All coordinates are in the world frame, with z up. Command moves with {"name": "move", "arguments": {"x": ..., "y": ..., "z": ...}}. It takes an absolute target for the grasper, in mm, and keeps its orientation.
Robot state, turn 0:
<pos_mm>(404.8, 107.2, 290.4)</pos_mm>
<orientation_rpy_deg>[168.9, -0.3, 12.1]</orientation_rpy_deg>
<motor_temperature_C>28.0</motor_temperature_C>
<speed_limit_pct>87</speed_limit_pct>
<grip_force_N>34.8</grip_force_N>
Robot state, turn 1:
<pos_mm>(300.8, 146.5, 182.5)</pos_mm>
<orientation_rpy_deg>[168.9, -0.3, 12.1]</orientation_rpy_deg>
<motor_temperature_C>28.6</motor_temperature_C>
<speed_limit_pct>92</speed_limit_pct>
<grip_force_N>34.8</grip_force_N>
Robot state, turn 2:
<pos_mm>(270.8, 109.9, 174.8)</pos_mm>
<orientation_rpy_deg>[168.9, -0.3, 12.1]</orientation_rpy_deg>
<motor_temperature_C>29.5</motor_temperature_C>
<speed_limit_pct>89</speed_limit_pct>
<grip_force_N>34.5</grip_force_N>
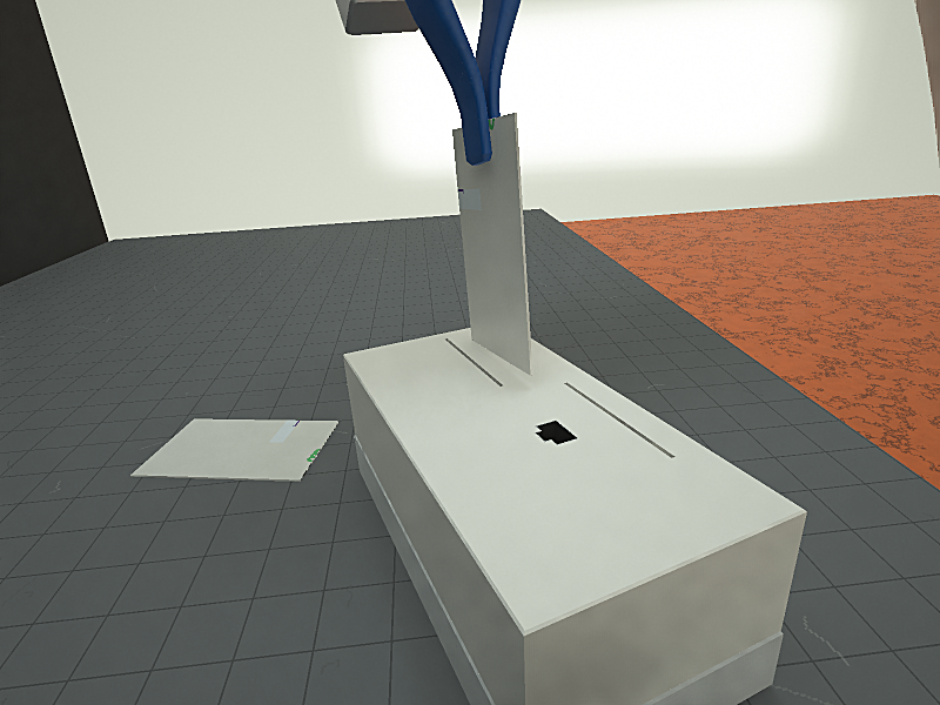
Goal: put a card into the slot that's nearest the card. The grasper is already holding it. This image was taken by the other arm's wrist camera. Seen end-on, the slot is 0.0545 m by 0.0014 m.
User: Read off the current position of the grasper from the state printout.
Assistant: (270.8, 109.9, 174.8)

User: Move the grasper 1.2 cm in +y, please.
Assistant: {"name": "move", "arguments": {"x": 270.8, "y": 121.9, "z": 174.8}}

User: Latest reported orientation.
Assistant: [168.9, -0.3, 12.1]

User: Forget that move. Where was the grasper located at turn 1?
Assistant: (300.8, 146.5, 182.5)

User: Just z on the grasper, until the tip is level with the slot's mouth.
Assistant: {"name": "move", "arguments": {"x": 270.8, "y": 109.9, "z": 172.1}}
